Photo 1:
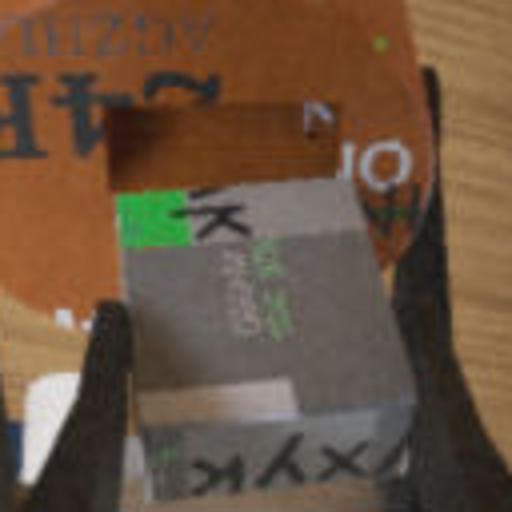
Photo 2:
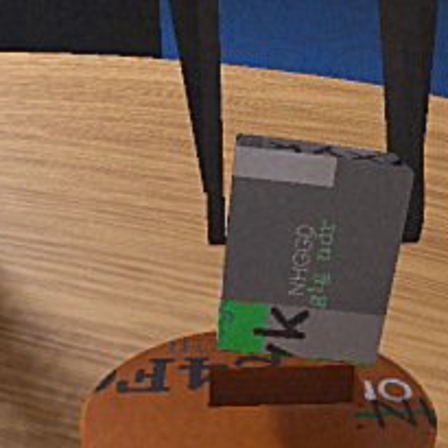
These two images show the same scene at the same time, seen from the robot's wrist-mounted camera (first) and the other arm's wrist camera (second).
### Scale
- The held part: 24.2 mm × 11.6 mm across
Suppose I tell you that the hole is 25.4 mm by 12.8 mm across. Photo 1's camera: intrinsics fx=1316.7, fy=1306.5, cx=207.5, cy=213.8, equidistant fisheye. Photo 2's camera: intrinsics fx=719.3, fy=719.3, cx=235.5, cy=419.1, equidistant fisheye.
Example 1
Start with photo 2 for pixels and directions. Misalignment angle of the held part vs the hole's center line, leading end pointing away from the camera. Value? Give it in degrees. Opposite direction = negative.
-1.0

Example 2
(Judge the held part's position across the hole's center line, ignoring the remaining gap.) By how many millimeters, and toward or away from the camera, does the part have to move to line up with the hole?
2 mm away from the camera.

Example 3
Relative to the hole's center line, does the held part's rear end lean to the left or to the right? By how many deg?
right, 7.2 degrees
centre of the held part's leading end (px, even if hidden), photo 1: (232, 223)
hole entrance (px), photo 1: (222, 149)
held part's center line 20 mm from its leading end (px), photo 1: (262, 366)
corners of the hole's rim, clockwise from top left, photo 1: (101, 105), (341, 102), (335, 191), (109, 194)
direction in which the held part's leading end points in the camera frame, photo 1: [-0.13, -0.67, 0.73]
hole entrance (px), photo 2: (285, 384)
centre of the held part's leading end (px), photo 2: (293, 342)
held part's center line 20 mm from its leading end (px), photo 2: (312, 220)
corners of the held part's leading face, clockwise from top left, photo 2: (220, 321), (360, 335), (370, 365), (219, 350)
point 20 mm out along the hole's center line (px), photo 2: (286, 271)
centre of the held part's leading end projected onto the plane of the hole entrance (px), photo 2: (292, 392)
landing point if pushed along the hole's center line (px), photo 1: (231, 167)
